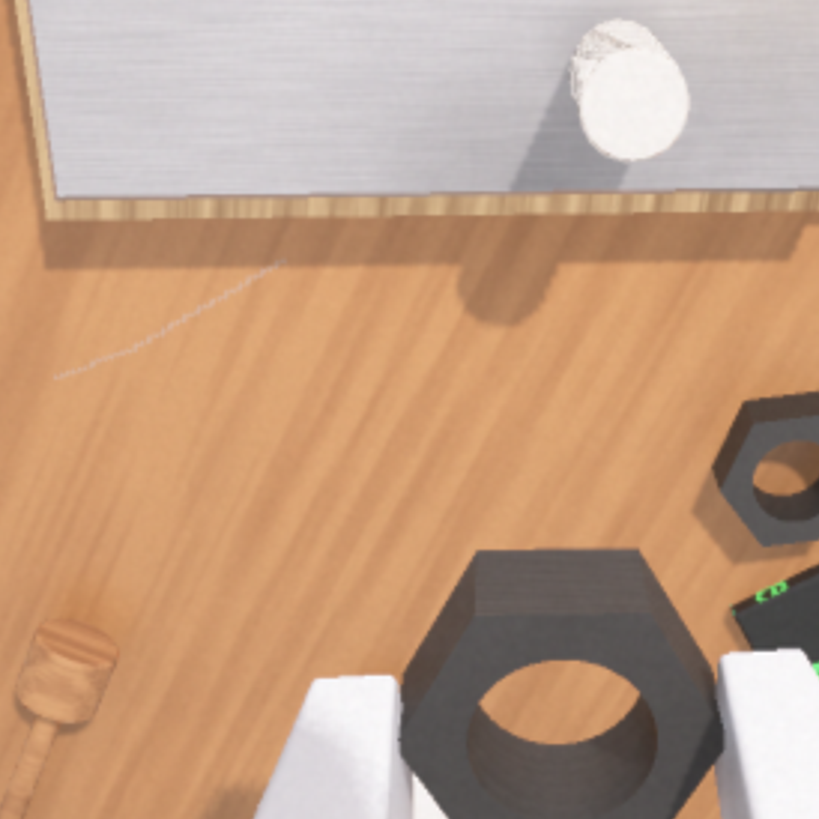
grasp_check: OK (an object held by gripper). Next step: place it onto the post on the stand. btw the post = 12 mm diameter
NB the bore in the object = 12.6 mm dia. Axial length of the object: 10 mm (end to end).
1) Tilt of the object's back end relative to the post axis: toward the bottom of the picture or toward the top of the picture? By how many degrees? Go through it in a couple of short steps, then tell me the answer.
Leading end at (557, 669)
10 mm back along its center line: (562, 742)
If it were straight, that would be at (562, 742)
The difference has a component of 0.1 px toward the top of the picture
At about 12.95 px/mm, that's 0.1 / 12.95 = 0.0 mm
Its back end leans asin(0.0 / 10) = 0° that way
So: 0°

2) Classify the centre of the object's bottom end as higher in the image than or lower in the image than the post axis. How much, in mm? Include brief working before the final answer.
Leading end at (557, 669), post at (634, 106)
Gap along the axis ≈ 71.8 mm
Pushed straight on, it lands at (537, 359)
Its miss has a component of 252.6 px toward the bottom of the picture
Scale that way ≈ 9.17 px/mm
Offset = 252.6 / 9.17 = 27.5 mm
So: 27.5 mm lower

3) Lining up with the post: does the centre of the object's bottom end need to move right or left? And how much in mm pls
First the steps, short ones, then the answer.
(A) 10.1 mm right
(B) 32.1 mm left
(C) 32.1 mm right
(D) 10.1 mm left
Leading end at (557, 669), post at (634, 106)
Gap along the axis ≈ 71.8 mm
Pushed straight on, it lands at (537, 359)
Its miss has a component of 92.9 px left
Scale that way ≈ 9.18 px/mm
Offset = 92.9 / 9.18 = 10.1 mm
So: A
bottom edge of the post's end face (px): (632, 162)
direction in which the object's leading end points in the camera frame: [-0.02, -0.44, 0.90]
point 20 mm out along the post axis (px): (650, 141)
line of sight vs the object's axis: 29°
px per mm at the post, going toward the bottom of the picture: 9.9
